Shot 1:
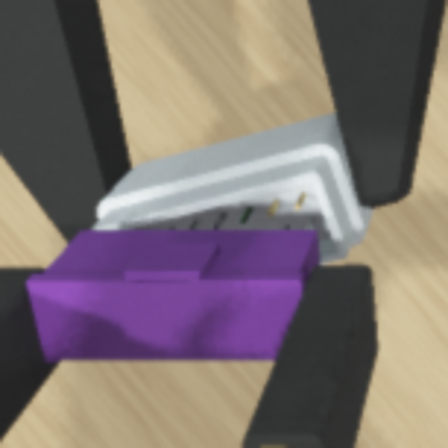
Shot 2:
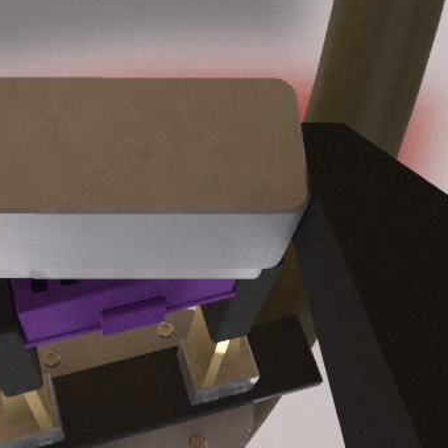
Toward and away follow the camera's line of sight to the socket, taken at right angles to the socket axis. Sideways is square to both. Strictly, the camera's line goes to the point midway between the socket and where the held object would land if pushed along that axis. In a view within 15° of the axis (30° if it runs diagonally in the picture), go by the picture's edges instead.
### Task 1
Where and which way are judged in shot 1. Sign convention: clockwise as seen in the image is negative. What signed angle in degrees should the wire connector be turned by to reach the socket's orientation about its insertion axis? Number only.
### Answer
14.4
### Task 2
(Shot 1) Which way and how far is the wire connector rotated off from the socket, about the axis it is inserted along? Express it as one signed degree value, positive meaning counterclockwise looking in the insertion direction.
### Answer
-14.4°
